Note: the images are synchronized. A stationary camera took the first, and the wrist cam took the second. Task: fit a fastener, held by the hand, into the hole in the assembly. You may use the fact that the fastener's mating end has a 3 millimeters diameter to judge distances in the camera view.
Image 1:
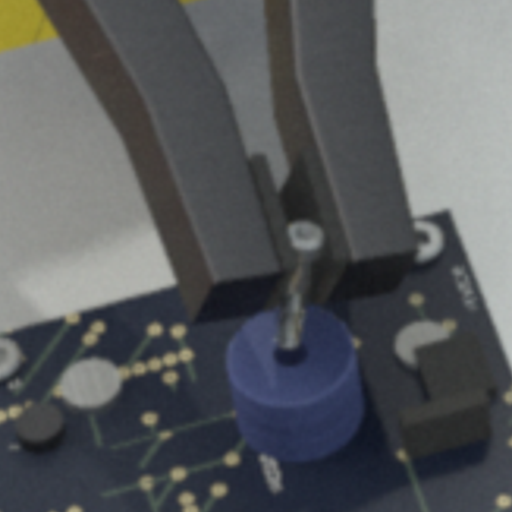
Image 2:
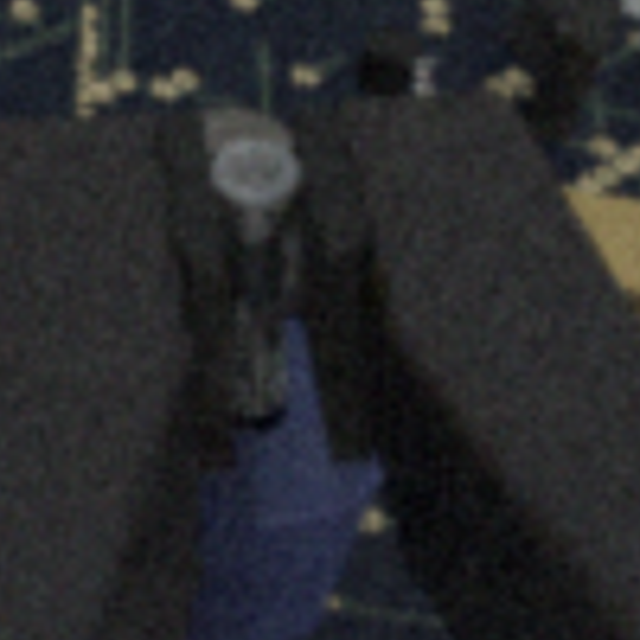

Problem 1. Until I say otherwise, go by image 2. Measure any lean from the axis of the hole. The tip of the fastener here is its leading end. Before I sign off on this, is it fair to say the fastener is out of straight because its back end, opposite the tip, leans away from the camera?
No
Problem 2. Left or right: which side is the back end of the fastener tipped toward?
Left
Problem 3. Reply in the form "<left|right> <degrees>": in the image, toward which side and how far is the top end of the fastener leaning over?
left 12.9
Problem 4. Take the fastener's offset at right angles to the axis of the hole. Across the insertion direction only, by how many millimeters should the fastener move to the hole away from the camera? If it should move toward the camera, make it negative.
+1 mm
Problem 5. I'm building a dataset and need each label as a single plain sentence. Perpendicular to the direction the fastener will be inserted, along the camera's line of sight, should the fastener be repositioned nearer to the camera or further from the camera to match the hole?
It should be repositioned further from the camera.
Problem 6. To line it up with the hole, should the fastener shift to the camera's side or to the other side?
the other side
